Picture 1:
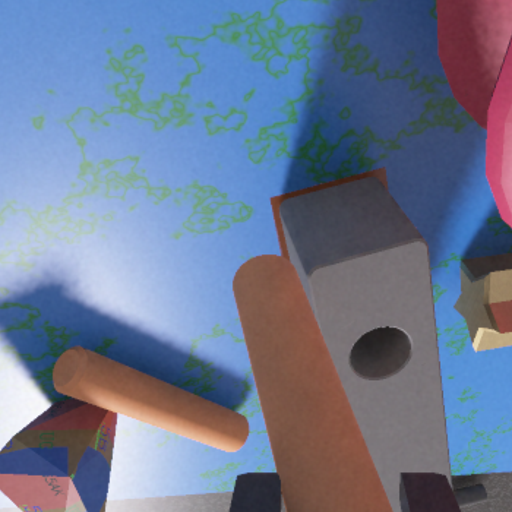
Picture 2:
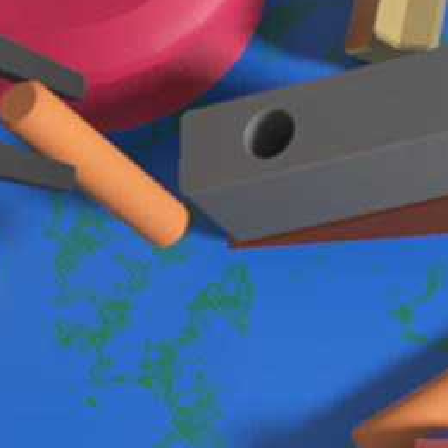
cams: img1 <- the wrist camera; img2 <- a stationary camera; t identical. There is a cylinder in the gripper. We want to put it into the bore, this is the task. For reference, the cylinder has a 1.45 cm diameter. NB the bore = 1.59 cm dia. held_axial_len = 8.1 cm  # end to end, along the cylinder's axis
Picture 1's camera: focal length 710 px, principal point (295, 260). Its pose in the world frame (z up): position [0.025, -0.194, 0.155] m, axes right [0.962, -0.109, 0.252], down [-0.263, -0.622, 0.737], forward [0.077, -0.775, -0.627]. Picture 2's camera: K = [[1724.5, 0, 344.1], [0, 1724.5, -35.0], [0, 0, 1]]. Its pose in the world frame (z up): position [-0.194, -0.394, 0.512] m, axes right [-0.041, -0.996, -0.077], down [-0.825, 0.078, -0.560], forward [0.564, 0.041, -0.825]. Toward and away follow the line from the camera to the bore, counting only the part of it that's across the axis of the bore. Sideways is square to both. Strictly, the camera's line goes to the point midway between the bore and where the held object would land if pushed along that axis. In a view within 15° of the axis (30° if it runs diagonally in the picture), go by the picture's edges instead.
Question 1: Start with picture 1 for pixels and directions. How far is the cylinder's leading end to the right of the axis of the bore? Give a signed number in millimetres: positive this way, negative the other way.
-18.3
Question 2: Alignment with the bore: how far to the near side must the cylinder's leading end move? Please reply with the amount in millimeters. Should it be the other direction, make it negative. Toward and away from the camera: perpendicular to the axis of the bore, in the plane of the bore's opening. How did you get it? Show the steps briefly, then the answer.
Picture 1: tip at (264, 279), bore at (381, 353)
Picture 2: tip at (167, 225), bore at (269, 133)
Let g be the gap along the axis, d the offset away from picture 1's camera, and s the offset to the right in picture 1
s ≈ -18.3 mm
In picture 1 it looks -25.5 mm out along the axis: 0.67 g + 0.74 d + 0.06 s = -25.5
In picture 2 it looks 1.9 mm out along the axis: 0.61 g - 0.38 d + 0.7 s = 1.9
Solving: g = 2.3 mm, d = -35.0 mm
So: -35.0
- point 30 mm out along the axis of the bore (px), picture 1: (424, 439)
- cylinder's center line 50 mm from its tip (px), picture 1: (316, 442)
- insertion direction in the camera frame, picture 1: [-0.20, -0.50, 0.84]
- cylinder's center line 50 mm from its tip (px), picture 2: (79, 153)
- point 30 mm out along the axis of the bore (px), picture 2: (223, 87)
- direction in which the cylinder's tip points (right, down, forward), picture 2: [0.39, 0.51, 0.77]
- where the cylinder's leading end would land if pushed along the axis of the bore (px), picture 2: (171, 228)
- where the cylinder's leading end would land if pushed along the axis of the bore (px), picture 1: (262, 273)
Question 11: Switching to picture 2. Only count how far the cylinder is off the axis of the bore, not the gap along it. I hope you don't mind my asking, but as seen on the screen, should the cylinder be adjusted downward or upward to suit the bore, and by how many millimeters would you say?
Upward, 39.7 mm
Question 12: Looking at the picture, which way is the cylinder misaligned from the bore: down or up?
Down
